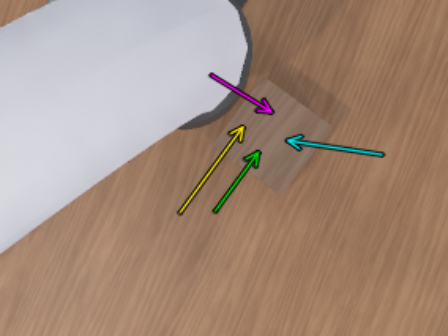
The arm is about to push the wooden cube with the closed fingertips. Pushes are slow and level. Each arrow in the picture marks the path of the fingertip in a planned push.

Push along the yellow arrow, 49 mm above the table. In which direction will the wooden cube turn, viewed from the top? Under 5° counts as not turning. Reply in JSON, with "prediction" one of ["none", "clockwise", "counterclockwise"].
{"prediction": "clockwise"}

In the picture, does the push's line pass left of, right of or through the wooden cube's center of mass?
Left of it

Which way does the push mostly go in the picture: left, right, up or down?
up

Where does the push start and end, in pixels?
From [179, 212] to [242, 127]
